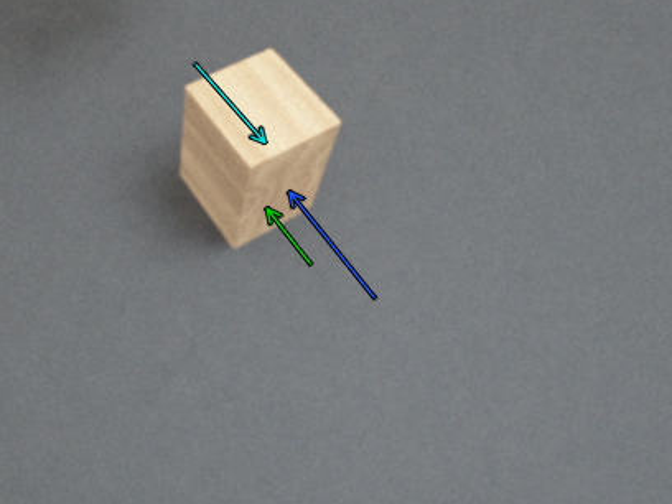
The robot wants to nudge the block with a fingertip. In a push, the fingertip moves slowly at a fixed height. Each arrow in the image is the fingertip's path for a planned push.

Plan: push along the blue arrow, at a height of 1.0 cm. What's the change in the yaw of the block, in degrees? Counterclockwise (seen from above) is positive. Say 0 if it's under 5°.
26
